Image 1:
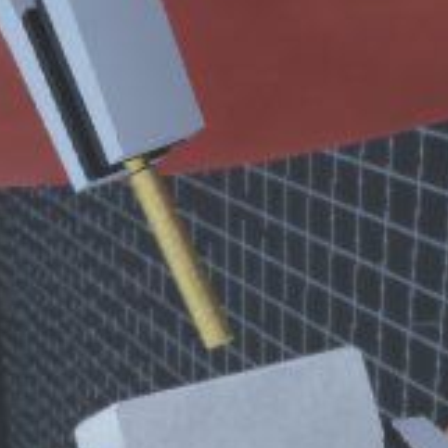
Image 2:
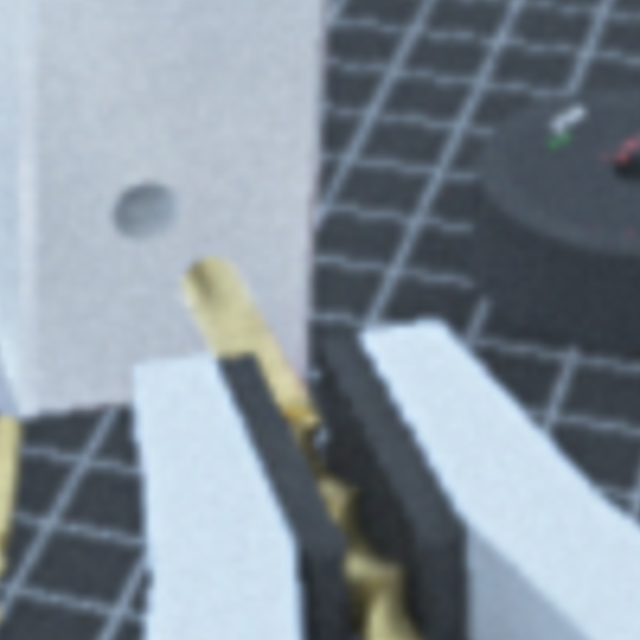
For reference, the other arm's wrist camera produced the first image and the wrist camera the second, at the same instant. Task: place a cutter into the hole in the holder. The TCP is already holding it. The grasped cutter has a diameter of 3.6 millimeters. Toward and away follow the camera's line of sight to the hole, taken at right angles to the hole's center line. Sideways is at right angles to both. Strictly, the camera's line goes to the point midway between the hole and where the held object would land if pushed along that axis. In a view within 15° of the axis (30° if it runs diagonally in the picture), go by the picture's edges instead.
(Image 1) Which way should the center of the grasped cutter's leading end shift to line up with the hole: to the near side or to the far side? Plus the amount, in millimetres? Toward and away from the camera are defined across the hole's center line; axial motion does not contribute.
3.6 mm to the near side
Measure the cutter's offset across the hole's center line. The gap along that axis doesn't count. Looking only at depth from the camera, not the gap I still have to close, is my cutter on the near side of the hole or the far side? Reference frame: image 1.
It's on the far side.
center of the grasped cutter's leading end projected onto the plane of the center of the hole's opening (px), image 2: (191, 243)
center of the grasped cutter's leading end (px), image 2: (210, 283)
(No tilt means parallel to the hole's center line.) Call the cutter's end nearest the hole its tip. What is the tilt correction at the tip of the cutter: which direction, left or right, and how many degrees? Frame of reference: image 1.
Left, 9°
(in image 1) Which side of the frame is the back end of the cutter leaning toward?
Left
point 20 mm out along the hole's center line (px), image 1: (176, 217)
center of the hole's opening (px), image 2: (145, 212)
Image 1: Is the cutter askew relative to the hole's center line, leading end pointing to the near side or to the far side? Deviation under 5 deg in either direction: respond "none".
far side
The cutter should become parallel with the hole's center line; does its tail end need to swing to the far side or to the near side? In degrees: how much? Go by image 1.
8 deg to the far side
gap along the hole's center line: 4.6 mm
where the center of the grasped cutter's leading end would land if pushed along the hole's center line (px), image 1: (231, 381)
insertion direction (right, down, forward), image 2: [-0.13, -0.54, 0.83]
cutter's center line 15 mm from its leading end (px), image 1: (168, 228)
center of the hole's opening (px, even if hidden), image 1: (221, 381)
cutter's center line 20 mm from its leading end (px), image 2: (277, 411)
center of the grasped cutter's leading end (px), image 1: (221, 343)
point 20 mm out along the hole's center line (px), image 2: (229, 396)
